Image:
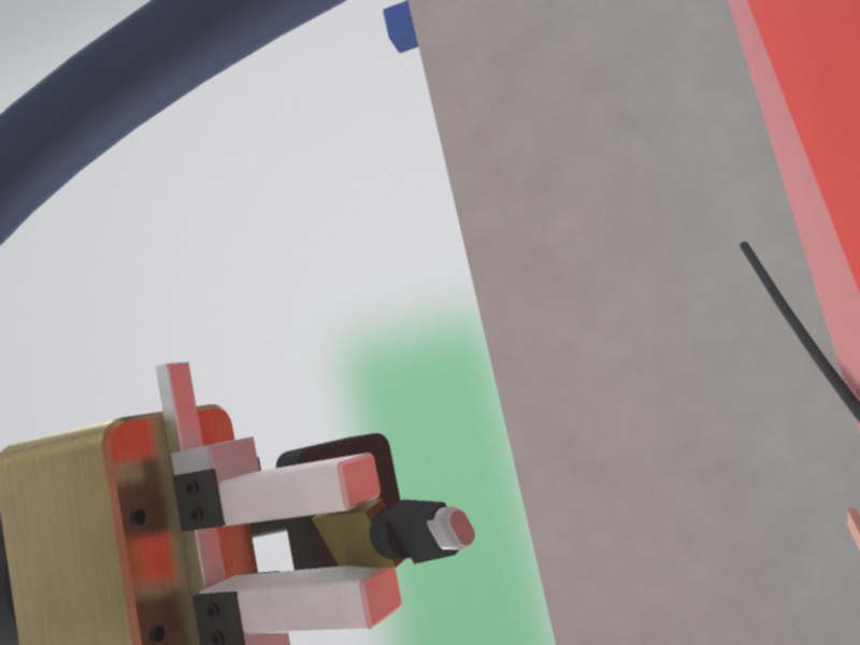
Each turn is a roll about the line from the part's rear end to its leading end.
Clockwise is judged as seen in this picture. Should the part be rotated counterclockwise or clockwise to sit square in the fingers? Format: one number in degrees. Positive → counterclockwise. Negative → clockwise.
-19
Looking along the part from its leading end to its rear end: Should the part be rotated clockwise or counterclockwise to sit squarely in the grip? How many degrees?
19° clockwise
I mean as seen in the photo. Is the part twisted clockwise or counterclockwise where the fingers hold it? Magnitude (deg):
19° counterclockwise
